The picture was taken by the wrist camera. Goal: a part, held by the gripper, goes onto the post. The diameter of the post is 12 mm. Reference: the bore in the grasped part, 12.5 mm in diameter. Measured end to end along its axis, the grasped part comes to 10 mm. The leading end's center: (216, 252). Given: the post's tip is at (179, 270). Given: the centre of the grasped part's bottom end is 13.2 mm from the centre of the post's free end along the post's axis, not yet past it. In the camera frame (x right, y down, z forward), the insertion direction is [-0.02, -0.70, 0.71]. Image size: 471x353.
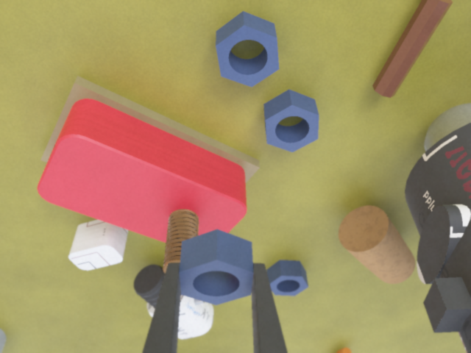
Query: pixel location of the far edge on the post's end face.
(179, 279)
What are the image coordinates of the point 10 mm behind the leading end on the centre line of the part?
(216, 283)
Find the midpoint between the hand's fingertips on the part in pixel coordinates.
(216, 272)
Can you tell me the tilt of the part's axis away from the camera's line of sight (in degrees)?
54
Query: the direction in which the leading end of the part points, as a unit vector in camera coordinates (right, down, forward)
[-0.02, -0.70, 0.71]
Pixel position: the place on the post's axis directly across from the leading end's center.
(176, 304)
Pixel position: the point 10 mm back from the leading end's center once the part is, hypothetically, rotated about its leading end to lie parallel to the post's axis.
(216, 283)
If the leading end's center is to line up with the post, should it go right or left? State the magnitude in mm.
11.3 mm left
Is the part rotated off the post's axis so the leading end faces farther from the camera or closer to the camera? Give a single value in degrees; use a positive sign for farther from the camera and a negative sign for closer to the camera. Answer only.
0
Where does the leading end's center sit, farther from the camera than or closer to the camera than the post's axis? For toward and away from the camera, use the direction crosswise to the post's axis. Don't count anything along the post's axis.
Closer
